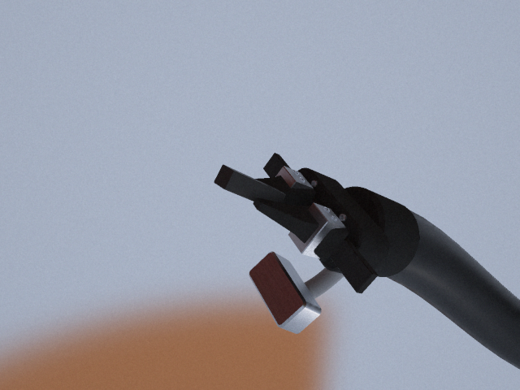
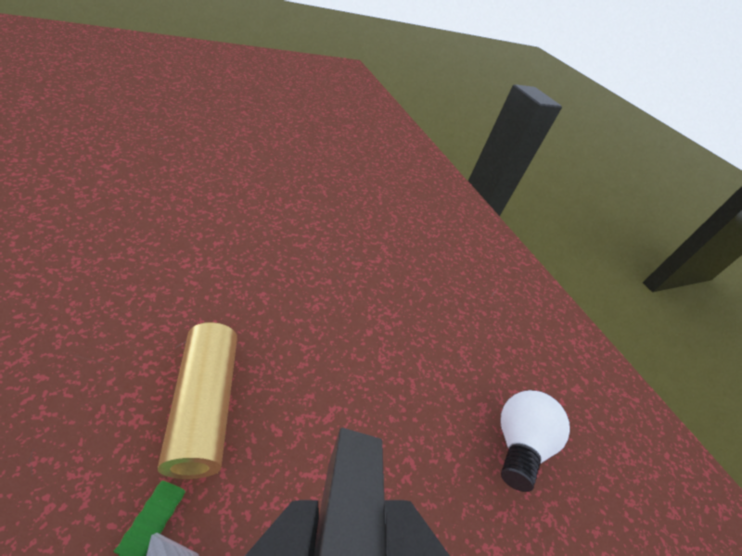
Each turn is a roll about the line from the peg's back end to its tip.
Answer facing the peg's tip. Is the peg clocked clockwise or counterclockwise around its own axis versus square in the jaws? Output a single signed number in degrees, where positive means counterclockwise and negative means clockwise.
17
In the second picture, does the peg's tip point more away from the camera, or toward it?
away
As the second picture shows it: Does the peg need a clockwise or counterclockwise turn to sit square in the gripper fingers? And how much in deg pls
counterclockwise, 17°
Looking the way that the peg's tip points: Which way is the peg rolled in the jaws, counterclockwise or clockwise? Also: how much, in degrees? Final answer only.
clockwise, 17°
